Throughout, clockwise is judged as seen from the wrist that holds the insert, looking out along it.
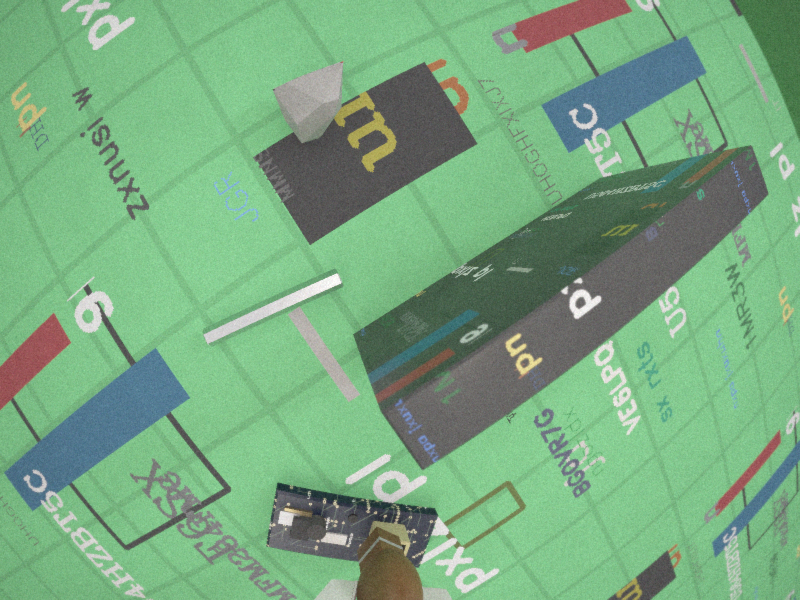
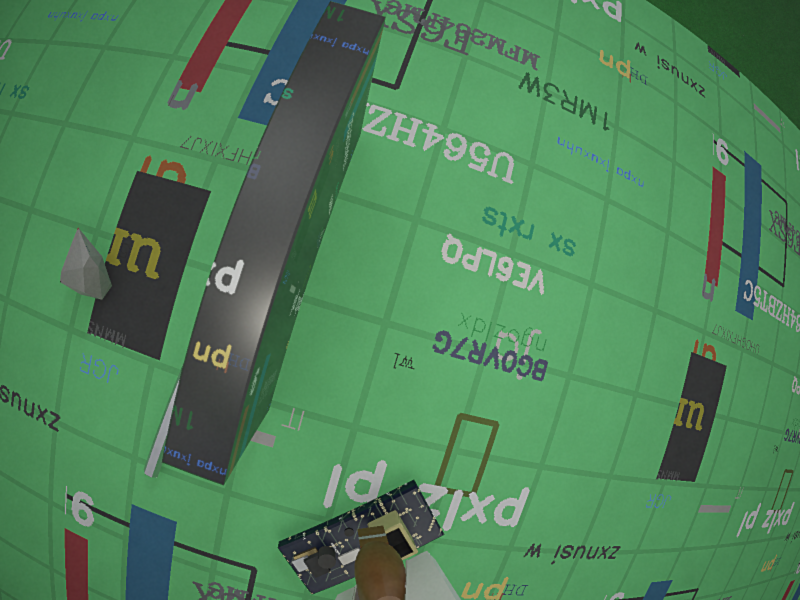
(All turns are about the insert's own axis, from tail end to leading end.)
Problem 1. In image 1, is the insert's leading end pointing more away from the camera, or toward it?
away
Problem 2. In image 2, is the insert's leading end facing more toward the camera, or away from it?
away
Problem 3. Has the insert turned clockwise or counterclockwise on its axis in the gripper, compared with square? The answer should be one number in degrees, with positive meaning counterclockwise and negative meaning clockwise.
-31
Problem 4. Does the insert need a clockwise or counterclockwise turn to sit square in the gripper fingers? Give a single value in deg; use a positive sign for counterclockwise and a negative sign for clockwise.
31
